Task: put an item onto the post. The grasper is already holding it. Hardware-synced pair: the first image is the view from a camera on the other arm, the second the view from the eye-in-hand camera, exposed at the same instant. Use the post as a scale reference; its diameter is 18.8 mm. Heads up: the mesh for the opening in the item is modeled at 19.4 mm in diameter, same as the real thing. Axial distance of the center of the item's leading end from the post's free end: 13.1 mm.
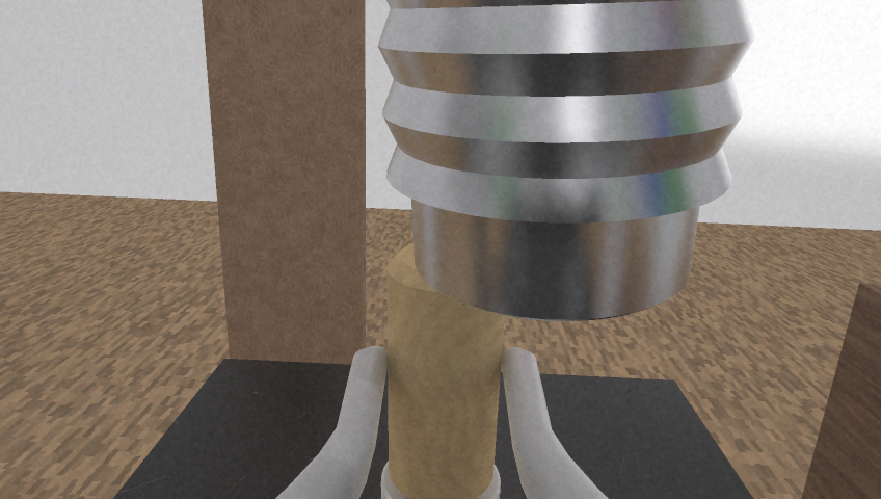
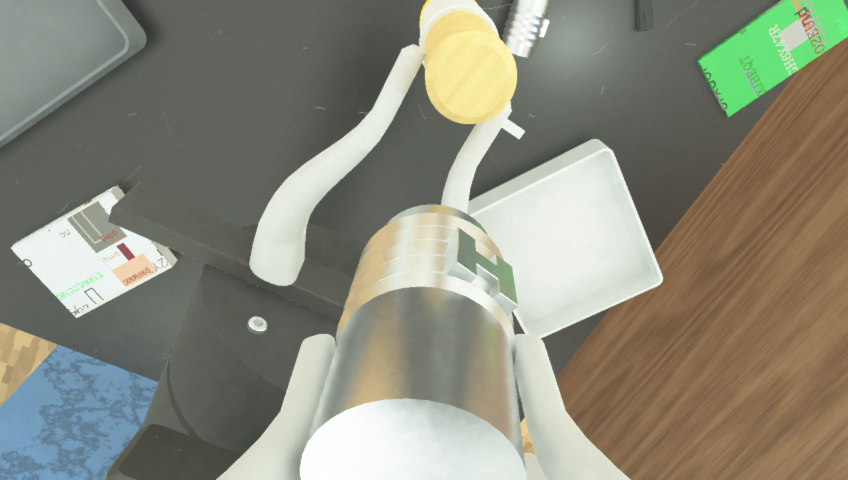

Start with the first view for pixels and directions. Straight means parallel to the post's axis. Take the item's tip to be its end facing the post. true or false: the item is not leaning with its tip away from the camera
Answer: false
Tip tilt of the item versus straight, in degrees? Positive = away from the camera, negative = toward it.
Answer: +2°
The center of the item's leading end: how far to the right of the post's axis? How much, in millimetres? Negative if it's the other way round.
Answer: 11.6
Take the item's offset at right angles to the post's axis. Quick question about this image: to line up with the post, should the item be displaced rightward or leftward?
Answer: It should be displaced leftward.
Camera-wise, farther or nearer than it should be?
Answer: Nearer
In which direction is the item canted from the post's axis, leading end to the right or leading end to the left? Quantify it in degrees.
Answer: Right, 3°
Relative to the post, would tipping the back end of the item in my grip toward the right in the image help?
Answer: Yes
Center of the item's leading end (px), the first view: (547, 256)
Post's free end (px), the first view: (447, 255)
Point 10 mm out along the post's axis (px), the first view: (449, 192)
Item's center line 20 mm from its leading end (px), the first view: (556, 31)
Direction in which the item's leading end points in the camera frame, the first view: [0.03, 0.92, 0.39]
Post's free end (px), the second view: (471, 81)
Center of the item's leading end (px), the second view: (433, 259)
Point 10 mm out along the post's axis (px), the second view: (475, 92)
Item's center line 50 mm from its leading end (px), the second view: (416, 445)
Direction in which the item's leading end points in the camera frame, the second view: [0.06, -0.46, 0.89]
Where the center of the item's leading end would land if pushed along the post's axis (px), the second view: (432, 231)
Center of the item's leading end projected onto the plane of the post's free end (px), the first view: (535, 376)
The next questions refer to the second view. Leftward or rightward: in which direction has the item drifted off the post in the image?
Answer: Leftward
